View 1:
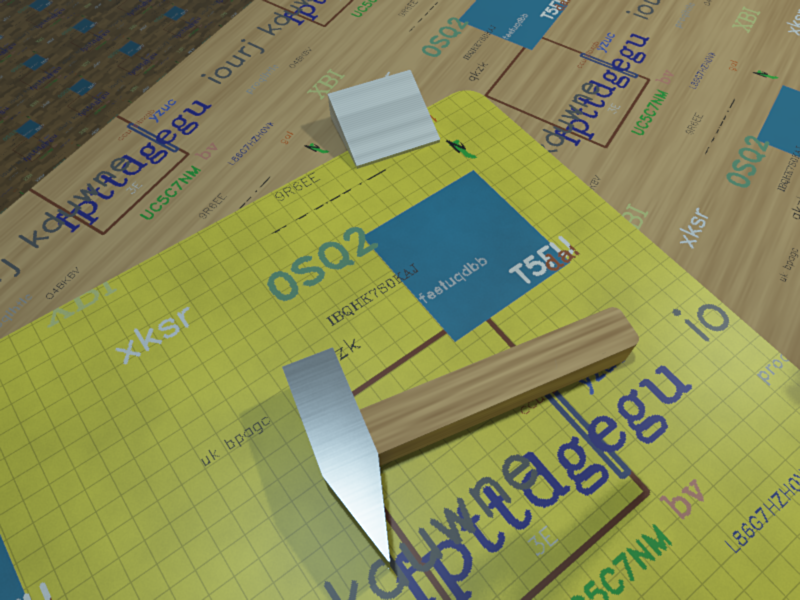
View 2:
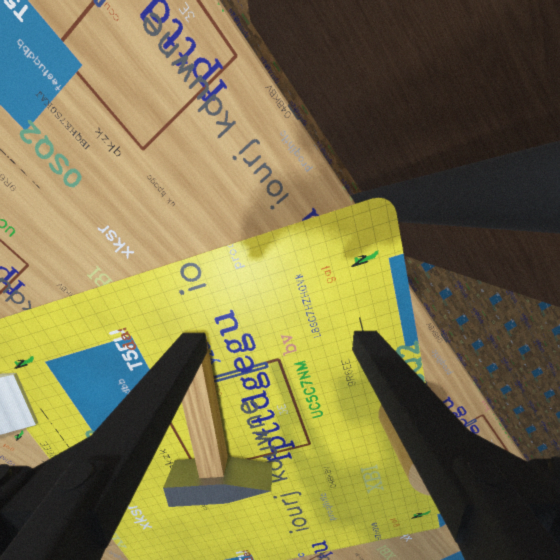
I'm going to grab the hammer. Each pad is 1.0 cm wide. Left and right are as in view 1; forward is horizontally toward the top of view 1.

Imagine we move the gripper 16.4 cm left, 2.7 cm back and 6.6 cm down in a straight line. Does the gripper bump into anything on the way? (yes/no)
no
